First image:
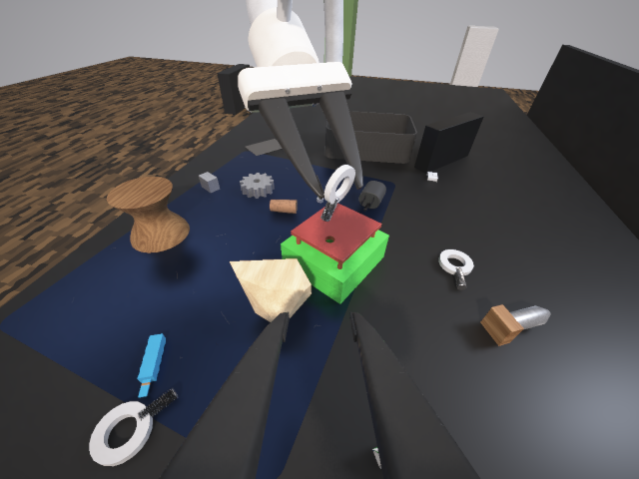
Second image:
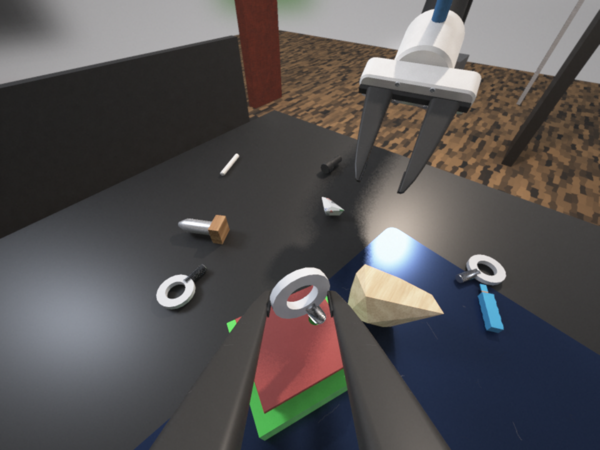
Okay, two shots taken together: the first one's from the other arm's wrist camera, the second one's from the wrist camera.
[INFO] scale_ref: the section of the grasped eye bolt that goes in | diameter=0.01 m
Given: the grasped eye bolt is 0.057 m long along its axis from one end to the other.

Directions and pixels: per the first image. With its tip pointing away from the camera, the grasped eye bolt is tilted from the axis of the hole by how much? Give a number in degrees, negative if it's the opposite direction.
-10
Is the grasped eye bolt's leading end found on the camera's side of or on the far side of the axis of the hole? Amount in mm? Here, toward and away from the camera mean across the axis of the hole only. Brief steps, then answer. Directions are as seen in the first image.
The first image: tip at [325, 219], hole at [329, 239]
The second image: tip at [319, 317], hole at [314, 318]
Let g be the gap along the axis, d the offset away from the first image's camera, and s the offset to the right in the first image
s ≈ -5.9 mm
In the first image it looks 19.7 mm out along the axis: 0.74 g + 0.67 d + 0.01 s = 19.7
In the second image it looks 1.1 mm out along the axis: 0.39 g - 0.87 d + 0.32 s = 1.1
Solving: g = 21.2 mm, d = 6.1 mm
Answer: 6.1 mm to the far side
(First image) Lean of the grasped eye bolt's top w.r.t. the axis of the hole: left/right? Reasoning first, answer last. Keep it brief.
Tip at [325, 219]
50 mm back along its center line: [345, 173]
If it were straight, that would be at [327, 174]
The difference has a component of 18.0 px right
At about 1.13 px/mm, that's 18.0 / 1.13 = 15.9 mm
Its top leans asin(15.9 / 50) = 19° that way, so its tip points left
Answer: Right
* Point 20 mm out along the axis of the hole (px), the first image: [330, 224]
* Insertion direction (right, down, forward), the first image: [-0.02, 0.74, 0.67]
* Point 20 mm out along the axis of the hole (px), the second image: [316, 307]
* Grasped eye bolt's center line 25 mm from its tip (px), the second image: [308, 303]
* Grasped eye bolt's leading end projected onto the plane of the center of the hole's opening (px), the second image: [318, 328]
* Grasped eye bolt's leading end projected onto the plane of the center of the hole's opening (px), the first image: [324, 235]
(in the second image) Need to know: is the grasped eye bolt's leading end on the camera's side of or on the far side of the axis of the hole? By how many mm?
7.6 mm to the camera's side
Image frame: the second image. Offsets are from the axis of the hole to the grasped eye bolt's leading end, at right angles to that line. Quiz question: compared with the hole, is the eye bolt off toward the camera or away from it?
Toward it
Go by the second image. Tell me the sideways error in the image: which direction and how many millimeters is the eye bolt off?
Right, 3.6 mm
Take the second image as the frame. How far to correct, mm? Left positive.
3.6 mm
